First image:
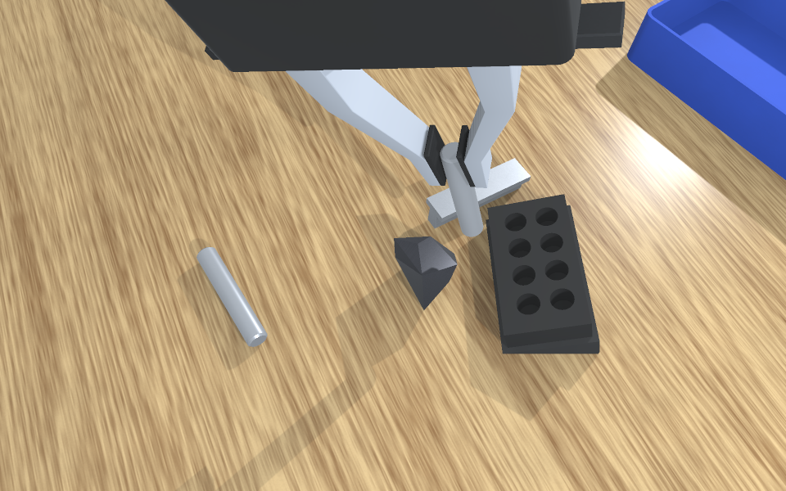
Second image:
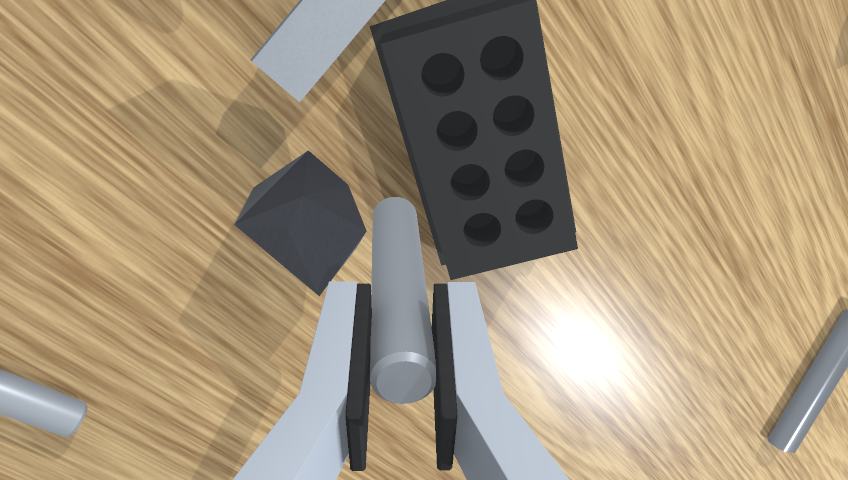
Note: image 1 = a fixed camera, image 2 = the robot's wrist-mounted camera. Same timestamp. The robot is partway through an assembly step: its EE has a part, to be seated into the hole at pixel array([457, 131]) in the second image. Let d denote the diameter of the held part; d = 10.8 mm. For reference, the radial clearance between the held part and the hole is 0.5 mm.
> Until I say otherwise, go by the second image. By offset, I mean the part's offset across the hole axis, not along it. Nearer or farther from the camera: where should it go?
nearer

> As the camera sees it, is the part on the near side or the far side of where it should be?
the far side

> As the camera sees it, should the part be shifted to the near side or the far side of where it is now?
the near side

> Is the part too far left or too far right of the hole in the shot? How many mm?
Left, 18.6 mm

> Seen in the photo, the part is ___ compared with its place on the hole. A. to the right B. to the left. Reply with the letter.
B

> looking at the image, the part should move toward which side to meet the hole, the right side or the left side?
the right side

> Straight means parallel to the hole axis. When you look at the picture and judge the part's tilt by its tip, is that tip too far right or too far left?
The tip is too far left.

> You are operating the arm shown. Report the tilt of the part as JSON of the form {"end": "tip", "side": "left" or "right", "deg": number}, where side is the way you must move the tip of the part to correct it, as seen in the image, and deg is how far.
{"end": "tip", "side": "right", "deg": 2}

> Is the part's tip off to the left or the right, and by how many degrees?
The left, 2°
